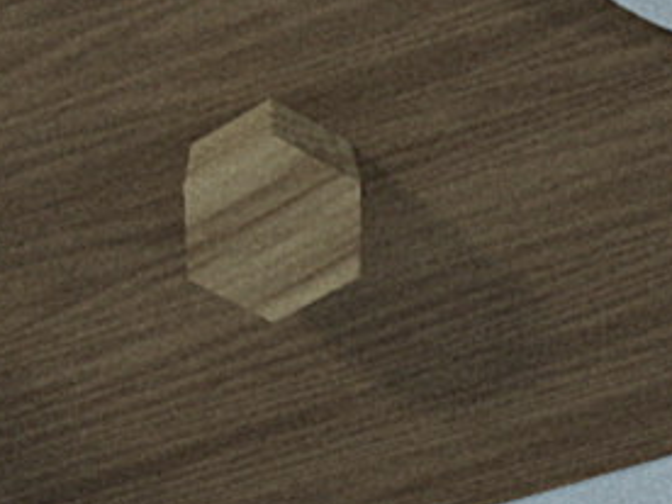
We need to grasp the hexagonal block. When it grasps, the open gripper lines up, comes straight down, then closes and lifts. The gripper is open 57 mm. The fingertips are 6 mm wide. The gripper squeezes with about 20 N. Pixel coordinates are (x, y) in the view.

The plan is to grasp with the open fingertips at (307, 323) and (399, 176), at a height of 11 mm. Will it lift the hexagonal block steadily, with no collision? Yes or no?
No
